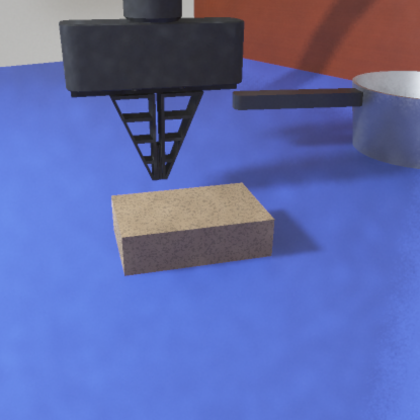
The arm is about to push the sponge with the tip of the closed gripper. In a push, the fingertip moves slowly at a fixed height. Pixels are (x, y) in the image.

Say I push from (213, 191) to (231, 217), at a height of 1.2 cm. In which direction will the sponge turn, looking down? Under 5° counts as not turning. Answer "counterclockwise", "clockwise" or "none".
clockwise
